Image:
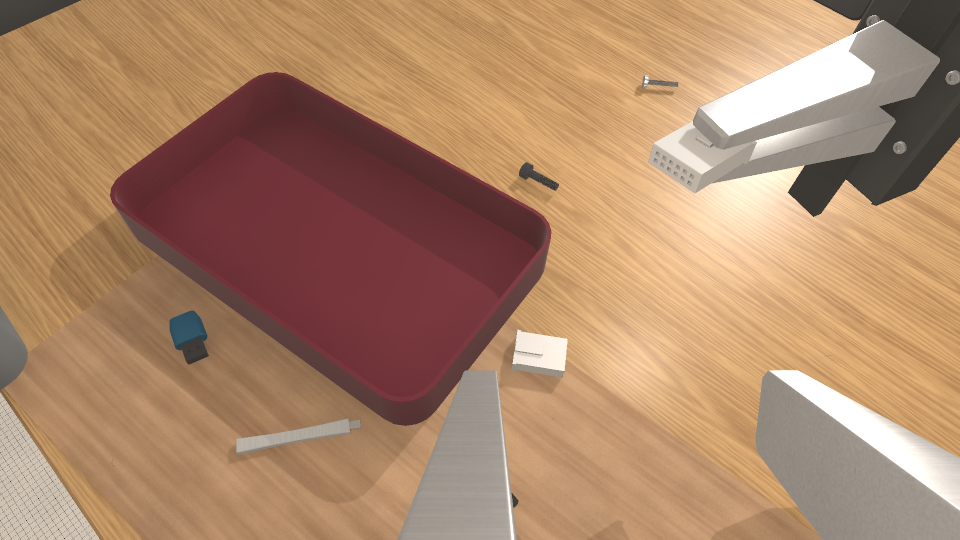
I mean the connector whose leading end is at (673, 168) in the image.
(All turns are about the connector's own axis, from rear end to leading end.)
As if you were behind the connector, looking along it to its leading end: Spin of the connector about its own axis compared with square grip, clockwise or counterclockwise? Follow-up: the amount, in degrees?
Clockwise, 5°
